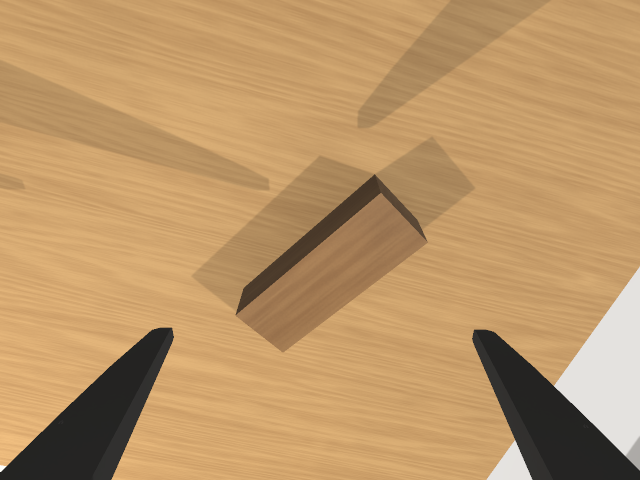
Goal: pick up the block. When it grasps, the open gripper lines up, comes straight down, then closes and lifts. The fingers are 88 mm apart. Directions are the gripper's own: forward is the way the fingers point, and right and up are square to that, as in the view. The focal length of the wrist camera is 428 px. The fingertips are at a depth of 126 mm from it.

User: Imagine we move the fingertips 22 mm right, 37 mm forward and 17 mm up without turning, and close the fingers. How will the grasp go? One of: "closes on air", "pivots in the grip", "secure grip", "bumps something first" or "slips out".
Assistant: closes on air
